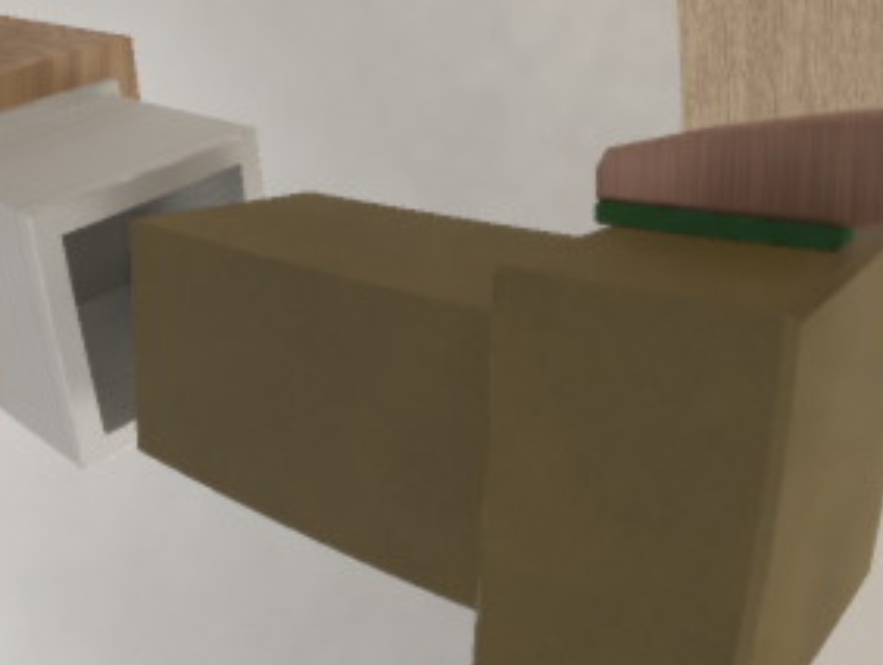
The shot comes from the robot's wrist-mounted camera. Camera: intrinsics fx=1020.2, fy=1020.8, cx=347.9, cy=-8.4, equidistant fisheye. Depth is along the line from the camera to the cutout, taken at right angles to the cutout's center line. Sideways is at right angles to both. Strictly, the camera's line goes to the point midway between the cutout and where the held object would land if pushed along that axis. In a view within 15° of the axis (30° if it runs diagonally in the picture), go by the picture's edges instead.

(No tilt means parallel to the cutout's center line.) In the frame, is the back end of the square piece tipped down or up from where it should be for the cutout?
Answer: up
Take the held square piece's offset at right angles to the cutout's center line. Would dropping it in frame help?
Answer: Yes
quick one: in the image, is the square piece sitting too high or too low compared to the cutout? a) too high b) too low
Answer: a
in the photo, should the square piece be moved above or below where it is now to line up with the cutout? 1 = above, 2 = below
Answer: 2
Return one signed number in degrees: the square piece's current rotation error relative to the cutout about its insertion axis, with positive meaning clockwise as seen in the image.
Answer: 13
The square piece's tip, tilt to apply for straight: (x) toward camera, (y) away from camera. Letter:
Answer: x
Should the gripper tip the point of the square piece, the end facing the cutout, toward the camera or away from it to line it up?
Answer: Toward the camera
